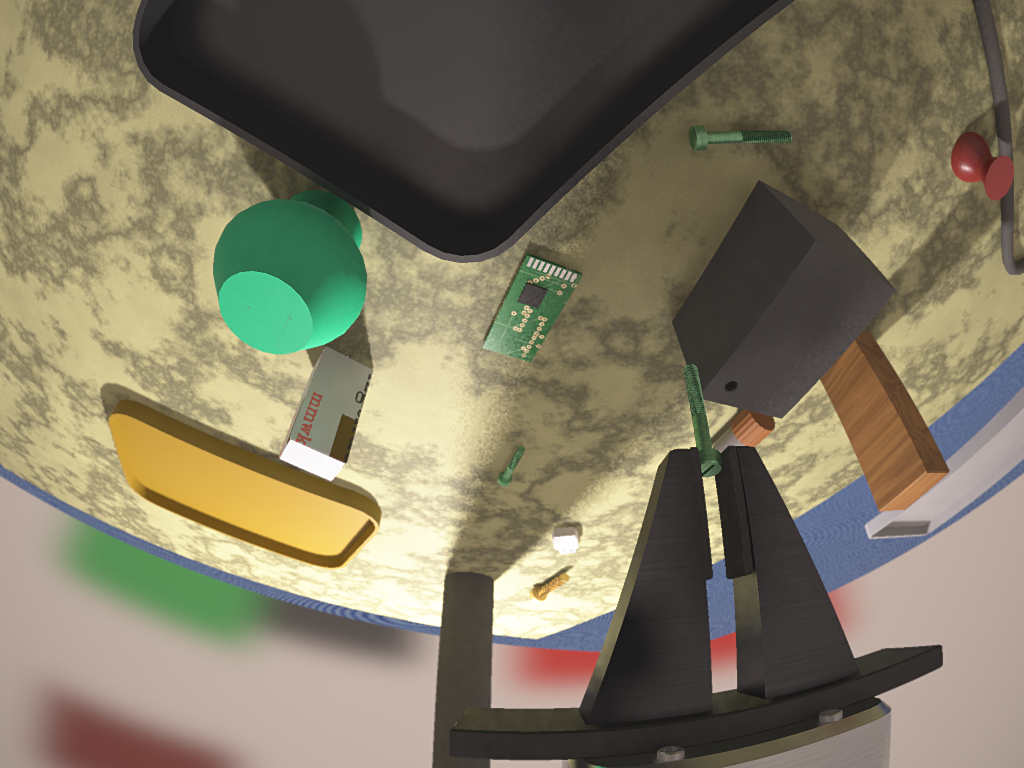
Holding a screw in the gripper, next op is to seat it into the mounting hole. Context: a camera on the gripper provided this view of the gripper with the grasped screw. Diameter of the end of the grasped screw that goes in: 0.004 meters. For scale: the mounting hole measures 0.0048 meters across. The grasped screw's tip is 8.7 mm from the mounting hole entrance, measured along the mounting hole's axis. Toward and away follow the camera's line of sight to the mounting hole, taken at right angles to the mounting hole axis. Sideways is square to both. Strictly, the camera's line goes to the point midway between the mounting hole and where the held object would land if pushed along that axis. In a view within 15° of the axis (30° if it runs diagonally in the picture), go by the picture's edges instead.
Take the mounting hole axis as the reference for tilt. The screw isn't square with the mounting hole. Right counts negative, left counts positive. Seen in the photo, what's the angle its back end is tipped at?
5.4°
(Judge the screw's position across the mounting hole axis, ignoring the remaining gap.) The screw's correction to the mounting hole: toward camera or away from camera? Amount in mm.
Away from camera, 25.5 mm.
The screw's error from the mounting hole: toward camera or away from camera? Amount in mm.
Toward camera, 25.5 mm.
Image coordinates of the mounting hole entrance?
[731, 386]
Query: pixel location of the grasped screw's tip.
[690, 368]
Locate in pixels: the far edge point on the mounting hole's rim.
[732, 391]
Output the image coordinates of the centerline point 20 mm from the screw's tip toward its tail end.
[700, 427]
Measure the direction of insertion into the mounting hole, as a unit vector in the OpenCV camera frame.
[0.01, -0.74, 0.68]
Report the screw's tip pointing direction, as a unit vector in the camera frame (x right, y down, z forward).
[0.10, -0.75, 0.65]
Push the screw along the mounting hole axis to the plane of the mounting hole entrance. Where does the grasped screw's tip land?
[682, 347]
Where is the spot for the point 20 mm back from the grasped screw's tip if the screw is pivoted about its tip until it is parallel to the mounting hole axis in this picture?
[708, 426]
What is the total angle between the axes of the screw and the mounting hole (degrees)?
5.5
